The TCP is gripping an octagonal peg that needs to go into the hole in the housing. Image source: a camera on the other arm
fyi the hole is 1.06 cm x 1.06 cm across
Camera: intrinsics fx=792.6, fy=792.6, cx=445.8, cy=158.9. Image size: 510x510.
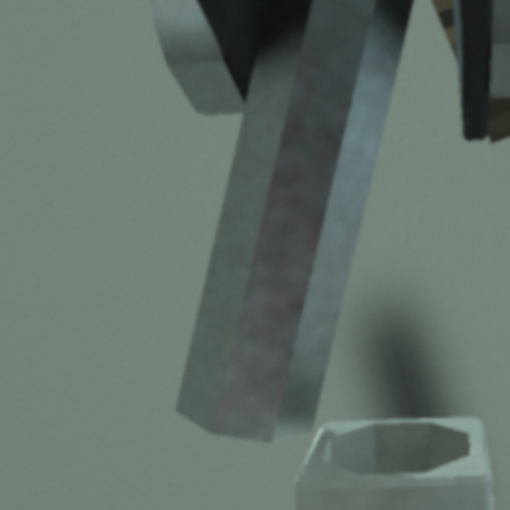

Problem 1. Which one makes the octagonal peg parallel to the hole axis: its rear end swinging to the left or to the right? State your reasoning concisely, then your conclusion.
Tip at (246, 410)
30 mm back along its center line: (333, 36)
If it were straight, that would be at (235, 29)
The difference has a component of 98.8 px to the right
At about 13.08 px/mm, that's 98.8 / 13.08 = 7.6 mm
Its rear end leans asin(7.6 / 30) = 15° that way, so its tip points to the left
Answer: left
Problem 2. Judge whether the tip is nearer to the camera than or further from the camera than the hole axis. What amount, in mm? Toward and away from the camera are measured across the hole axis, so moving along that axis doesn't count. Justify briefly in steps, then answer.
Tip at (246, 410), hole at (397, 445)
Gap along the axis ≈ 1.7 mm
Pushed straight in, it lands at (246, 431)
Its miss has a component of 27.2 px further from the camera
Scale that way ≈ 4.35 px/mm
Offset = 27.2 / 4.35 = 6.3 mm
Answer: 6.3 mm further
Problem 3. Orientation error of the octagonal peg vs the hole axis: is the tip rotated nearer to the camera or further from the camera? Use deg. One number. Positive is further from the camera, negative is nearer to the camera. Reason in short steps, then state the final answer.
If it were straight, the octagonal peg would be seen about 74° from end-on
It's seen about 68° from end-on
Its rear end leans 74 - 68 = 6° nearer to the camera, so its tip points further from the camera
Answer: +6
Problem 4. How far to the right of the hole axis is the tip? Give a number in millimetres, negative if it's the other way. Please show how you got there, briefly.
Tip at (246, 410), hole at (397, 445)
Gap along the axis ≈ 1.7 mm
Pushed straight in, it lands at (246, 431)
Its miss has a component of 150.3 px to the left
Scale that way ≈ 13.42 px/mm
Offset = 150.3 / 13.42 = 11.2 mm
Answer: -11.2
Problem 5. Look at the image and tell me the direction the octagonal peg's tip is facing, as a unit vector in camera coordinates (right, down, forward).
[-0.23, 0.97, 0.04]
